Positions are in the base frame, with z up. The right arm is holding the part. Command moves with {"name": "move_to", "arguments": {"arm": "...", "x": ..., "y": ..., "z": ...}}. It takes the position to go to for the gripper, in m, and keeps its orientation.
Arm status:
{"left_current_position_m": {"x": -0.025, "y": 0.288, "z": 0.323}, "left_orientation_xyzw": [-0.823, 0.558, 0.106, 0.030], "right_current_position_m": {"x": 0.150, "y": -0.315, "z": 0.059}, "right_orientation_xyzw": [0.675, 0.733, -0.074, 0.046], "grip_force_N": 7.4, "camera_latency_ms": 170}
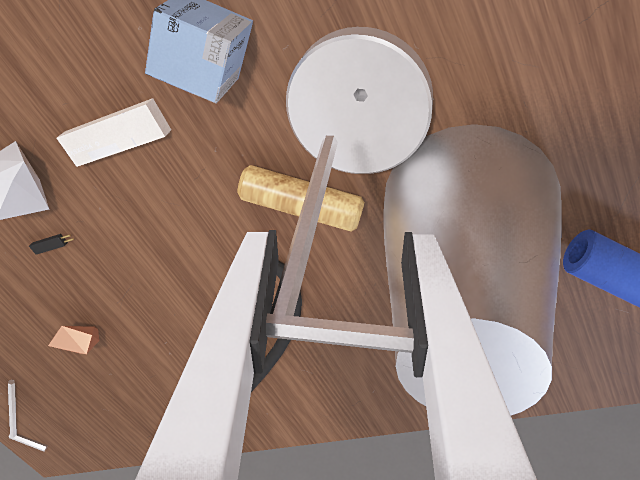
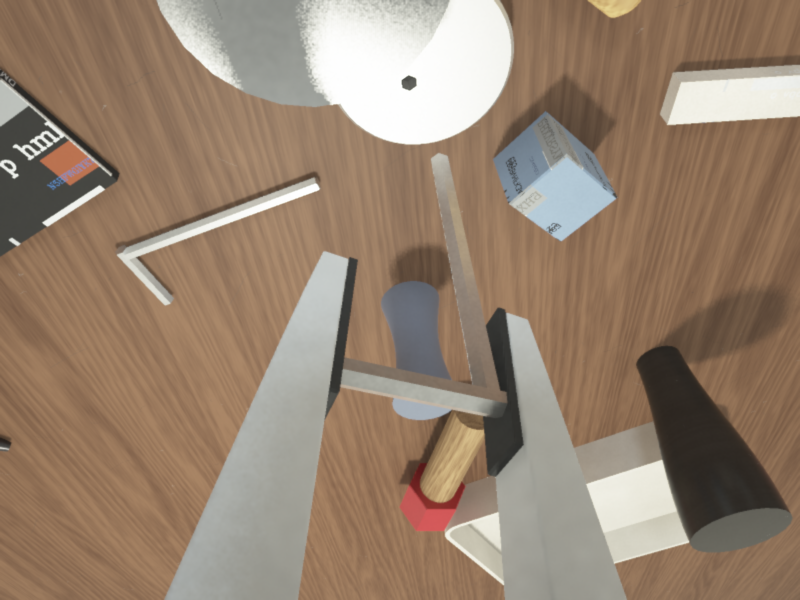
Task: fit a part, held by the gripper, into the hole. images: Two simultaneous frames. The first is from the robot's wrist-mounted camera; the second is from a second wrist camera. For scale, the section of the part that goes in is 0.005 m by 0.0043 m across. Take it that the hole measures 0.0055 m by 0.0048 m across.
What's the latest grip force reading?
7.4 N
